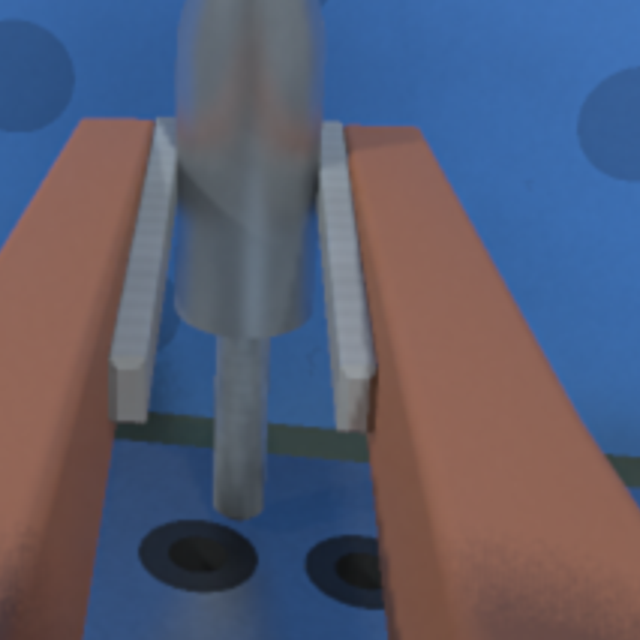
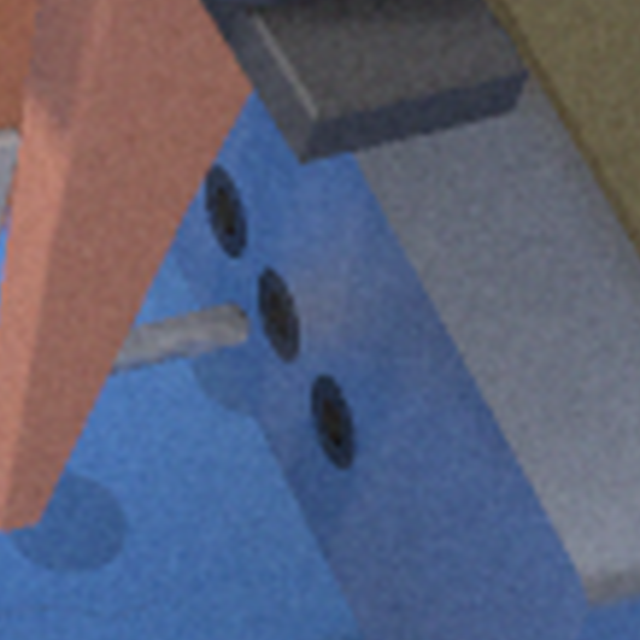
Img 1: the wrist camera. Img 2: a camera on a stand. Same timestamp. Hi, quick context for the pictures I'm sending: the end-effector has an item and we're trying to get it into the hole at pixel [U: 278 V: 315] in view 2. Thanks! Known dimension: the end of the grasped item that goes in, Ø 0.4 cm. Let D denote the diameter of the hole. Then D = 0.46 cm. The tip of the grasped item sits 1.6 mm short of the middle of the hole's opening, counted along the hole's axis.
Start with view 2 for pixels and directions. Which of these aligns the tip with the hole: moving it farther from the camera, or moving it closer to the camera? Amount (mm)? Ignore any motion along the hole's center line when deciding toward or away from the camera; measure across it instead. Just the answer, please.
5.0 mm closer
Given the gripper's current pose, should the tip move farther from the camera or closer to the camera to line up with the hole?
closer
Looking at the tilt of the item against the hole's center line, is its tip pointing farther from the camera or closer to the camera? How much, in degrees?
3.5° farther
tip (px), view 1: [238, 509]
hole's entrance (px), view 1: [198, 555]
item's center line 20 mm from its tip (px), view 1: [244, 280]
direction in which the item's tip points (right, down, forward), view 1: [0.00, 0.94, 0.35]
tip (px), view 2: [243, 320]
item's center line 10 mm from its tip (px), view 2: [148, 344]
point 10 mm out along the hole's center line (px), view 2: [179, 336]
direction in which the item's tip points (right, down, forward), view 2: [0.95, -0.20, 0.25]
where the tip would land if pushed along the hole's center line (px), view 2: [259, 317]
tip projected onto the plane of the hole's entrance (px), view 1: [236, 527]
